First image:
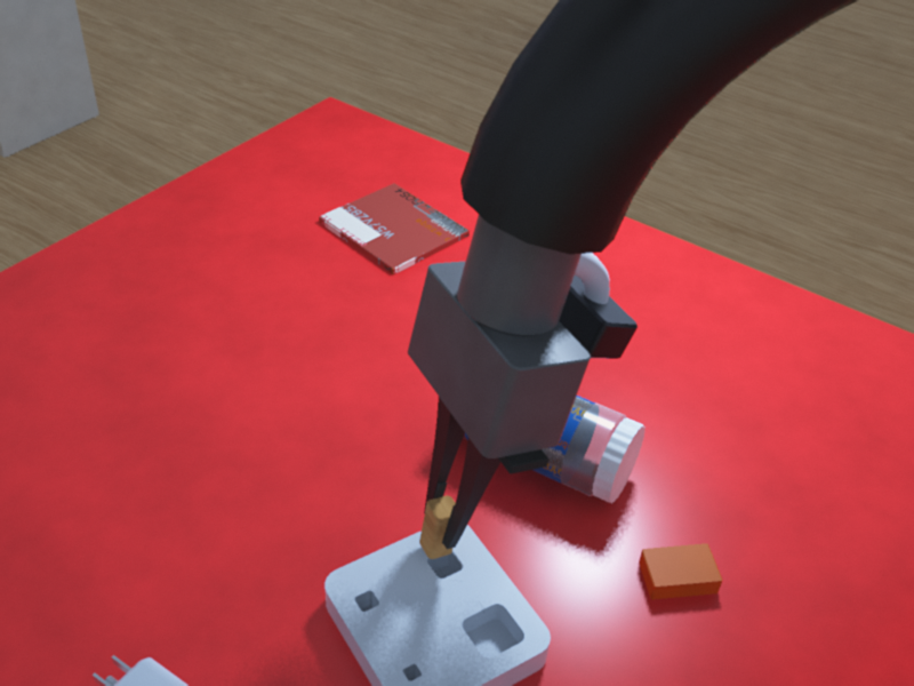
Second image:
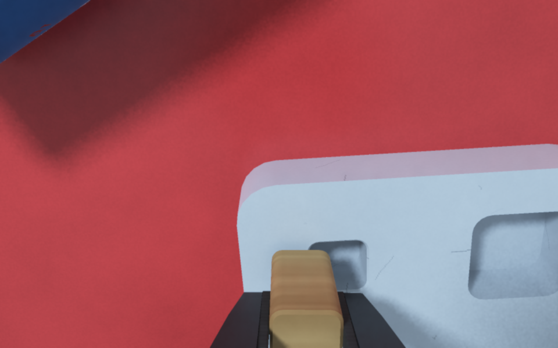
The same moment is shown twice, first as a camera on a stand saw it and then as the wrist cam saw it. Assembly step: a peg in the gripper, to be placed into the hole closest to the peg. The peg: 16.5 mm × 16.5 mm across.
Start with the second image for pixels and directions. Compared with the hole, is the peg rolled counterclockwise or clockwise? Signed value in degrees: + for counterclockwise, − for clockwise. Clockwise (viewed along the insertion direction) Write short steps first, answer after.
Across its tip, its midline runs from (274, 275) to (326, 275)
Matched to the hole, that would run from (274, 277) to (326, 274)
So it's rolled about 4° clockwise
=> -4

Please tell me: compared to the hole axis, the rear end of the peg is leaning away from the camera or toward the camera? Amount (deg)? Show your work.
If it were straight, the peg would be seen about 33° from end-on
It's seen about 26° from end-on
Its rear end leans 33 - 26 = 7° toward the camera, so its tip points away from the camera
=> toward, 7 degrees

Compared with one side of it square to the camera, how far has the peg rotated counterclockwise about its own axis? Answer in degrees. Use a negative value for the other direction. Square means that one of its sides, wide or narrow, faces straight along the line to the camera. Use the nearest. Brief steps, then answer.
Across its tip, its midline runs from (274, 275) to (326, 275)
Square to the camera, that would run from (274, 277) to (326, 273)
So it's rolled about 5° clockwise
=> -5
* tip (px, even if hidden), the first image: (435, 547)
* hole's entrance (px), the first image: (445, 563)
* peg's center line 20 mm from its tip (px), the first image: (440, 524)
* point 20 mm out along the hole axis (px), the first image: (446, 542)
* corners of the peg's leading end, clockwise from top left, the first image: (418, 541), (440, 535), (452, 553), (430, 559)
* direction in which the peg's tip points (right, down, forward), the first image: [-0.16, 0.79, 0.59]
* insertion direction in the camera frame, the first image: [-0.04, 0.76, 0.65]
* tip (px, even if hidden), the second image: (300, 275)
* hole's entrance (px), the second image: (338, 267)
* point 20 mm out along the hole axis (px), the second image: (346, 309)
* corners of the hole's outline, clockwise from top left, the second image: (308, 244), (367, 240), (367, 289), (310, 292)
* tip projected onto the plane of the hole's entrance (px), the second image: (300, 269)
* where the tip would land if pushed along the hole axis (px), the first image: (435, 550)

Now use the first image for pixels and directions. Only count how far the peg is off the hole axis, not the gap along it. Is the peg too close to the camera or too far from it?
Too far

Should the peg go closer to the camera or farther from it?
Closer
